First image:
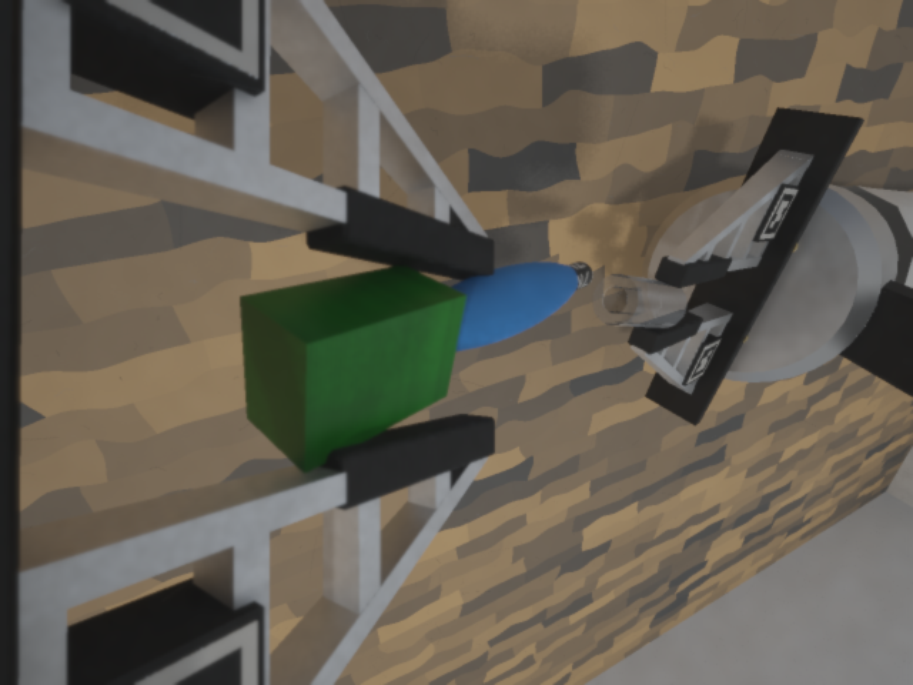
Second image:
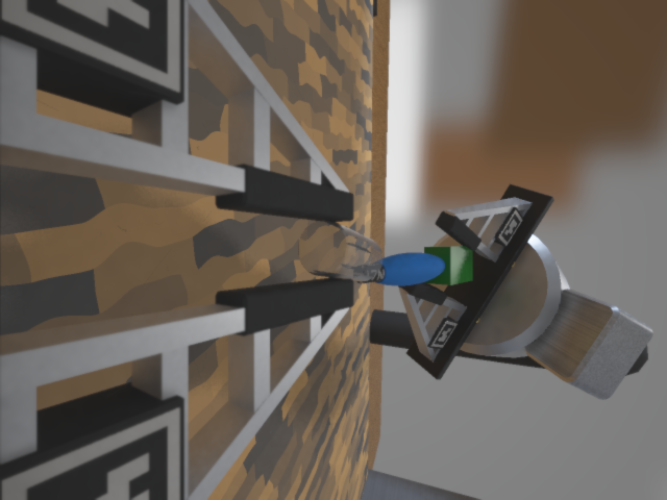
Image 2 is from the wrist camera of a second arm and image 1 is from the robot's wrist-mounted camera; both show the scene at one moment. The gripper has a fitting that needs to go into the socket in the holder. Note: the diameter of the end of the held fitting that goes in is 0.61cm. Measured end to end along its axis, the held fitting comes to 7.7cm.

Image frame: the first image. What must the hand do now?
Tilt the fitting's tail end 13° up in the image and 14° farther from the camera, pivoting on its tip. Move the fitting 4.9 mm down in the image and 3.1 mm closer to the camera. Then guide it straight in.

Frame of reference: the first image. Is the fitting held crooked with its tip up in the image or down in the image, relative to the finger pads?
up
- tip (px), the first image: (580, 274)
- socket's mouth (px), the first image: (614, 299)
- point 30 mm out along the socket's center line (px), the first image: (529, 290)
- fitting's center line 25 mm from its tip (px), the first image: (524, 294)
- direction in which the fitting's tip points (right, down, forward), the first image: [0.63, -0.27, 0.73]
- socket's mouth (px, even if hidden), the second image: (361, 259)
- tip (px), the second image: (360, 274)
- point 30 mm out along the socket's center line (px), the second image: (391, 268)
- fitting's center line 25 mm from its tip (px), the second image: (402, 269)
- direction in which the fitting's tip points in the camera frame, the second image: [-0.69, 0.02, -0.72]
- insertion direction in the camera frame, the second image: [-0.44, -0.13, -0.89]
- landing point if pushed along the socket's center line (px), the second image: (346, 272)
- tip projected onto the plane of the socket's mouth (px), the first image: (607, 278)
